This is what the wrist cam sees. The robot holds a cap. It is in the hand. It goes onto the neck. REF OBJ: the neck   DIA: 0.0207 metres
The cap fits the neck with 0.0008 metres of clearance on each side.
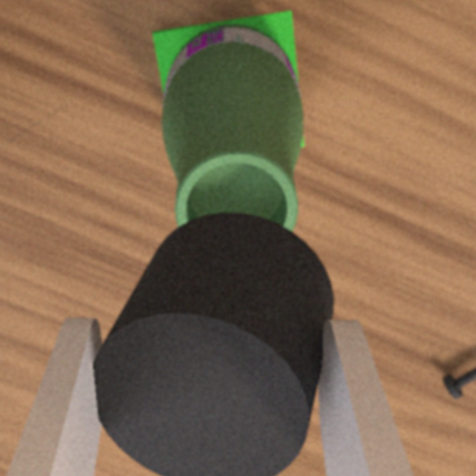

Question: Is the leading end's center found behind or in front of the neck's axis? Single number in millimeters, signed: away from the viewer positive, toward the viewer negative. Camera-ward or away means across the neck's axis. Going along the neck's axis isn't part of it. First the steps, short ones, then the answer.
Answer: Leading end at (239, 297), neck at (236, 211)
Gap along the axis ≈ 27.2 mm
Pushed straight on, it lands at (235, 214)
Its miss has a component of 3.2 px away from the viewer
Scale that way ≈ 5.51 px/mm
Offset = 3.2 / 5.51 = 0.6 mm
=> 0.6

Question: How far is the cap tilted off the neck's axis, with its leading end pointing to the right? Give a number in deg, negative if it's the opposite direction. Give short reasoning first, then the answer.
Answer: Leading end at (239, 297)
20 mm back along its center line: (205, 384)
If it were straight, that would be at (242, 381)
The difference has a component of 37.2 px to the left
At about 8.17 px/mm, that's 37.2 / 8.17 = 4.6 mm
Its rear end leans asin(4.6 / 20) = 13° that way, so its leading end points to the right
=> 13

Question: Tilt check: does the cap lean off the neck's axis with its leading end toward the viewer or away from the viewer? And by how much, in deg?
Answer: Toward, 1°

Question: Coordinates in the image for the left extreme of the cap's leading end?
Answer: (148, 290)

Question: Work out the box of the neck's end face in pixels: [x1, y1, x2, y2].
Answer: [177, 154, 296, 264]

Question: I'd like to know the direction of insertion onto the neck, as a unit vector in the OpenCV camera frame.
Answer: [0.02, -0.58, 0.81]

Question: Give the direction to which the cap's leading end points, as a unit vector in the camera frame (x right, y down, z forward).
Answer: [0.24, -0.60, 0.76]

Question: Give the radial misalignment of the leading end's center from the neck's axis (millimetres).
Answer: 0.6 mm
